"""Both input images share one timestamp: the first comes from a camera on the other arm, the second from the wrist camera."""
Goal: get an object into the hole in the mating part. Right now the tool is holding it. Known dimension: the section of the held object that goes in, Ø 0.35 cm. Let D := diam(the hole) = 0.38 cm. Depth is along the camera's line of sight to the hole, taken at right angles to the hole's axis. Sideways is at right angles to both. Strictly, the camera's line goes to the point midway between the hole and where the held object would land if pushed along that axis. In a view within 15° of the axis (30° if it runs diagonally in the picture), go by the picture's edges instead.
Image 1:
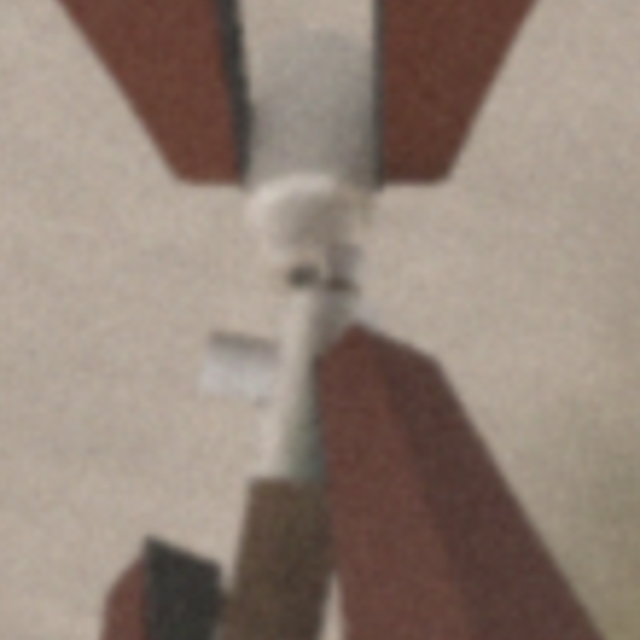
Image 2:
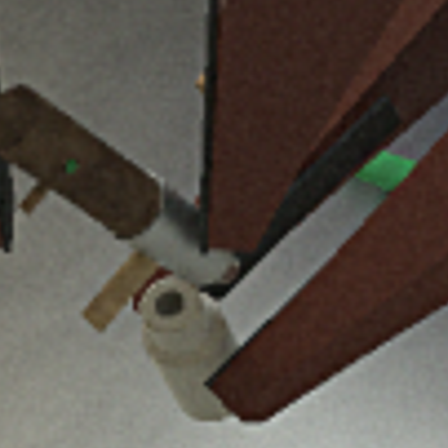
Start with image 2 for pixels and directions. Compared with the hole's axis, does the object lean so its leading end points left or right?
Right
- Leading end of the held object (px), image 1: (346, 250)
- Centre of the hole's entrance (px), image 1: (308, 278)
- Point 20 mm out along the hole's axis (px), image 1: (301, 490)
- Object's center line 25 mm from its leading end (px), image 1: (285, 564)
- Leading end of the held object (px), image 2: (227, 270)
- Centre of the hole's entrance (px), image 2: (169, 304)
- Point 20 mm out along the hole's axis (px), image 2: (125, 220)
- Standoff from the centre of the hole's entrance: 2.8 mm
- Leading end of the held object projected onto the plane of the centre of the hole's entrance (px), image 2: (232, 282)
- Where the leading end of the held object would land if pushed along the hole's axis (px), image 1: (347, 222)

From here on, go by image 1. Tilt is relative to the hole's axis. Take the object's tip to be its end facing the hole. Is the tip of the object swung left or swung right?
It's swung right.

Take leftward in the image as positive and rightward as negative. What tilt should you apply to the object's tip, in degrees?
9°
